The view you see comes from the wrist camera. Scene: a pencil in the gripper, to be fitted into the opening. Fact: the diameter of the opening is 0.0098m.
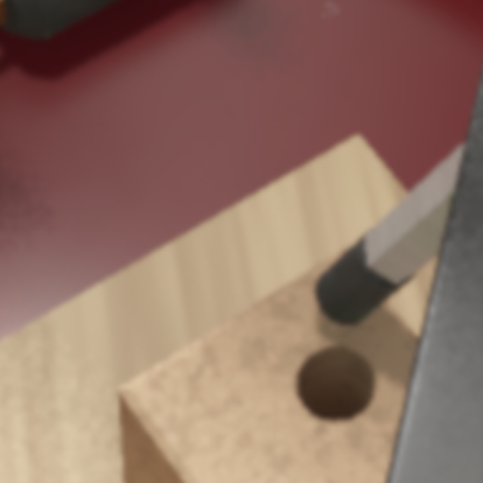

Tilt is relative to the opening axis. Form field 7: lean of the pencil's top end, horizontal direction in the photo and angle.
Right, 19°

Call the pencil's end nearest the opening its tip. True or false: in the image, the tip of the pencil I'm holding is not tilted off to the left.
False

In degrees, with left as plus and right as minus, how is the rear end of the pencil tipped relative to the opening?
-19°

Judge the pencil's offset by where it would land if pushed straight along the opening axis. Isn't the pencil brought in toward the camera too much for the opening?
No

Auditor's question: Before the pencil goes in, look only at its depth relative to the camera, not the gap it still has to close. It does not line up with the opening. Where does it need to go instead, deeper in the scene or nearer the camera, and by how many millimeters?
Nearer the camera, 9.7 mm

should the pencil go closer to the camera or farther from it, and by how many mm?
closer to the camera, 9.7 mm

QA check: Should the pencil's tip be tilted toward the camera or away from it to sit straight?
The tip should be tilted 4° away from the camera.

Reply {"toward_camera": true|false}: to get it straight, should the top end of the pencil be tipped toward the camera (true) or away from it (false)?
{"toward_camera": true}

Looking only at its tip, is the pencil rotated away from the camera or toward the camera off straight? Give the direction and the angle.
Toward the camera, 4°
